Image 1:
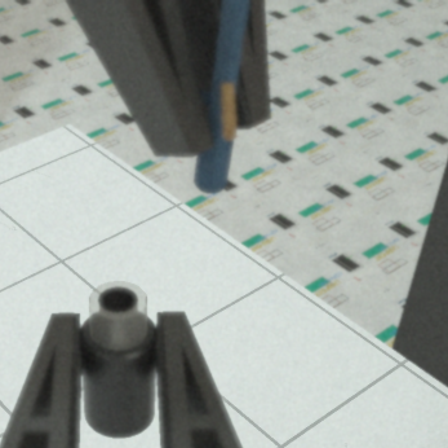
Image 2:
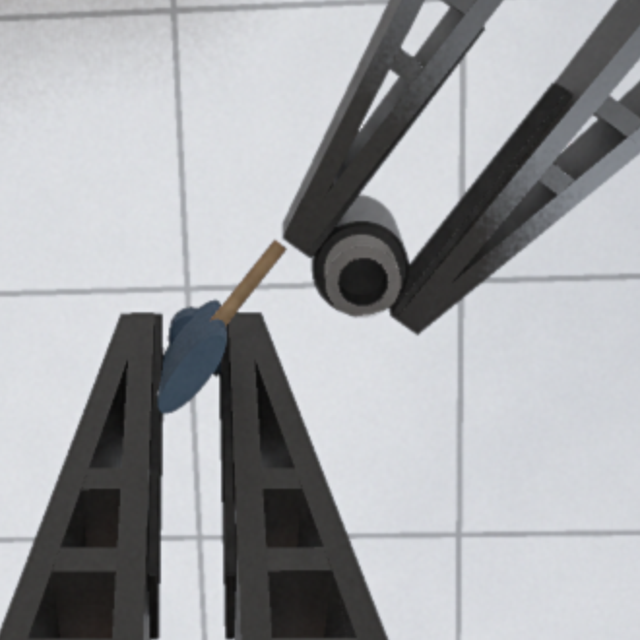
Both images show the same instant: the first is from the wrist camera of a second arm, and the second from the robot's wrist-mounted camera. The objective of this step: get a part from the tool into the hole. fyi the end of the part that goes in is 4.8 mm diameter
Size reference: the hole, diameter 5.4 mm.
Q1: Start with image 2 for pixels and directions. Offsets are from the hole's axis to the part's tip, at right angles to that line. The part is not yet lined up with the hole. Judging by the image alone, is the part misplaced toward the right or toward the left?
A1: Toward the left

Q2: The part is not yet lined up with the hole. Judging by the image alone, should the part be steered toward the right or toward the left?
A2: Toward the right

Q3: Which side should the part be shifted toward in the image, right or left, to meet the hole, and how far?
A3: Right, 18.4 mm

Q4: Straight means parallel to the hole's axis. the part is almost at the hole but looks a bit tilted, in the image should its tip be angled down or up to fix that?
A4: its tip should be angled up.

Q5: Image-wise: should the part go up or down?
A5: Up

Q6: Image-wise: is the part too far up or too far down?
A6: Too far down

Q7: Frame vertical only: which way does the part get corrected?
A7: Toward the top

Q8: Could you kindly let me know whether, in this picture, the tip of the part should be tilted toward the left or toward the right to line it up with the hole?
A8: The tip should be tilted toward the right.
